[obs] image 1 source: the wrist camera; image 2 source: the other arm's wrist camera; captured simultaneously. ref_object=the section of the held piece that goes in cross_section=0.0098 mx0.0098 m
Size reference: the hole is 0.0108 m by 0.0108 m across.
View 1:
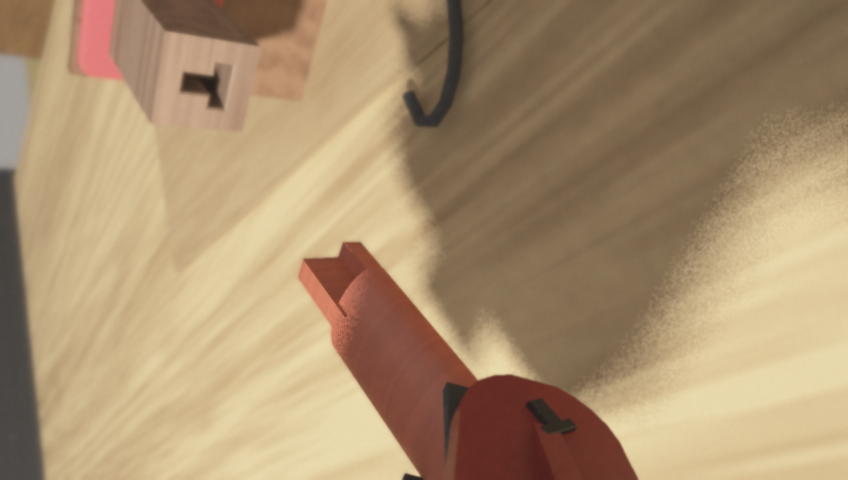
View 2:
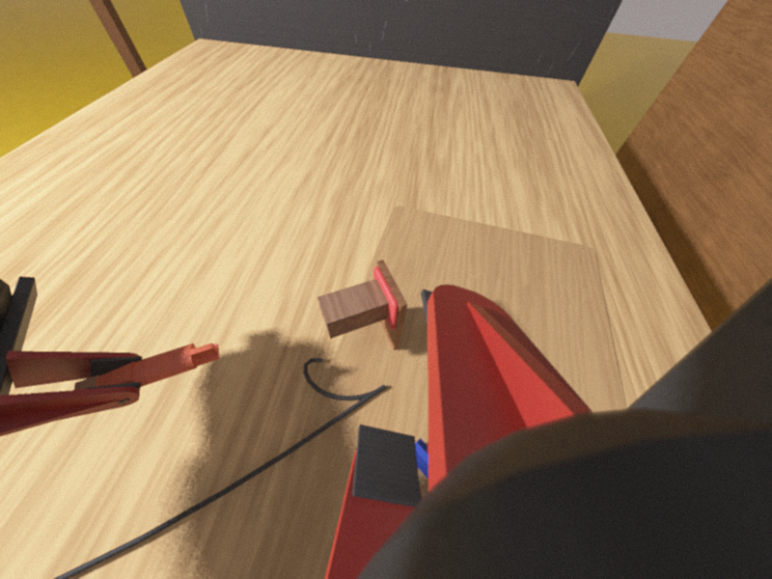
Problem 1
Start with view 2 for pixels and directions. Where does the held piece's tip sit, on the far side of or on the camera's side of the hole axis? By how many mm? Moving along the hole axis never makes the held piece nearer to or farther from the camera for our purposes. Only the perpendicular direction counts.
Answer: 0.6 mm to the far side
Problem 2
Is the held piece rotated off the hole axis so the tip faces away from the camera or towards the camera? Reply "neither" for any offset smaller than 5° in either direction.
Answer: neither
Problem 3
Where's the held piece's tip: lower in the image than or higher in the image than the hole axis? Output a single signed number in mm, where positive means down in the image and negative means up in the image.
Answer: -3.2
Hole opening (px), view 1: (206, 85)
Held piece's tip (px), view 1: (325, 265)
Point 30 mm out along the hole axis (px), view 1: (255, 146)
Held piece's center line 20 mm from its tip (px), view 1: (385, 345)
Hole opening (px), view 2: (323, 318)
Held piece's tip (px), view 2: (215, 348)
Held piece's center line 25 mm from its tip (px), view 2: (170, 363)
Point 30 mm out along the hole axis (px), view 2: (278, 333)
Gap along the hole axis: 66.3 mm
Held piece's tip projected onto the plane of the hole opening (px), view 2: (322, 313)
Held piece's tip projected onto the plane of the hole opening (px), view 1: (199, 97)
